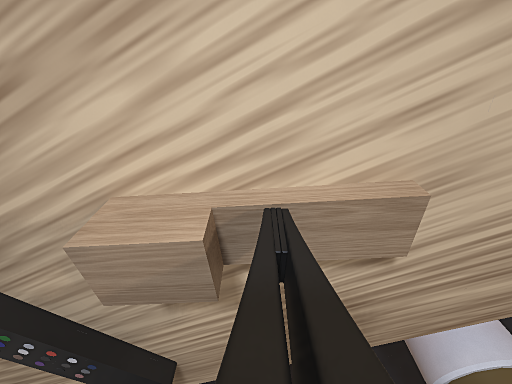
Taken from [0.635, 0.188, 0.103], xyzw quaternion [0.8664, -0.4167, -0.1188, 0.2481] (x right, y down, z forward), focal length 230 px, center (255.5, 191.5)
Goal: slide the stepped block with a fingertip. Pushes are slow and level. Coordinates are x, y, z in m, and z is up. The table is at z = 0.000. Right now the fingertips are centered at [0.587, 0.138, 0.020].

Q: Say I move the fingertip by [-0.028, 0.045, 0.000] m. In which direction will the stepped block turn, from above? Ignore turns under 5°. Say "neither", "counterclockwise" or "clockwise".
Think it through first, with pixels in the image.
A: The push goes from [274, 221] to [158, 210].
In the image, it goes mostly left.
The center of mass is at [227, 237]. Projected to the push's height, it's at [225, 245].
The push's line passes above the center of mass.
Pushing left, above the center of mass, turns it counterclockwise.
Answer: counterclockwise

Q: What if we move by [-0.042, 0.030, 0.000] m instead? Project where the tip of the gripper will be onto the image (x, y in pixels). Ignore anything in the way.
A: [174, 243]

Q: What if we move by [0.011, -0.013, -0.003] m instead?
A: [310, 216]

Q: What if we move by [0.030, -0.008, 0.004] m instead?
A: [337, 192]

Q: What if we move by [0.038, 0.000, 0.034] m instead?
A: [376, 216]

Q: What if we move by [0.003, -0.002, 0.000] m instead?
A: [282, 219]

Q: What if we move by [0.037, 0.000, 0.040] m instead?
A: [382, 234]
